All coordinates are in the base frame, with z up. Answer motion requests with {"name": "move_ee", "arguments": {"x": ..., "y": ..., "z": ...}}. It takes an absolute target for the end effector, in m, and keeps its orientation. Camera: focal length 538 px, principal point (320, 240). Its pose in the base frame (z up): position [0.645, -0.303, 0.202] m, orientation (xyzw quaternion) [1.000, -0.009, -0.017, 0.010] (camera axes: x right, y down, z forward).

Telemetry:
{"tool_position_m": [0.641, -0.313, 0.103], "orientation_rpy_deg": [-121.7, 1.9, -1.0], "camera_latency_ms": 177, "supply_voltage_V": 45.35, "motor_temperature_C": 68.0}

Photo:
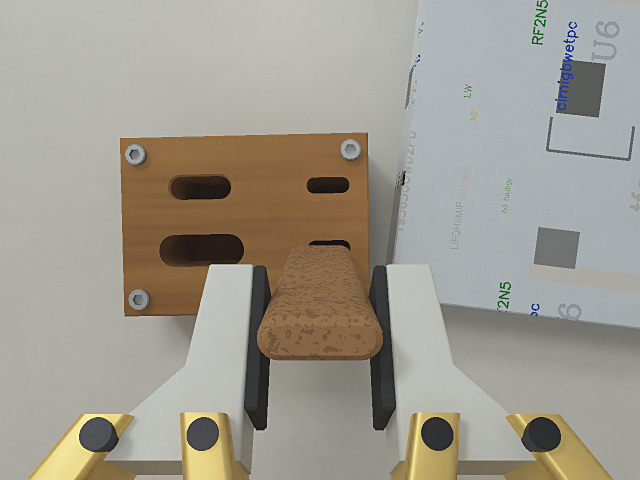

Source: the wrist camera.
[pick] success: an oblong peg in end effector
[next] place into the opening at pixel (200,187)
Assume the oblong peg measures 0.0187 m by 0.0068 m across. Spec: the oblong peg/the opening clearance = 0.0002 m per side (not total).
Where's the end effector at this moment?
[0.641, -0.313, 0.103]
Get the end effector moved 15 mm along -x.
{"name": "move_ee", "arguments": {"x": 0.626, "y": -0.313, "z": 0.103}}
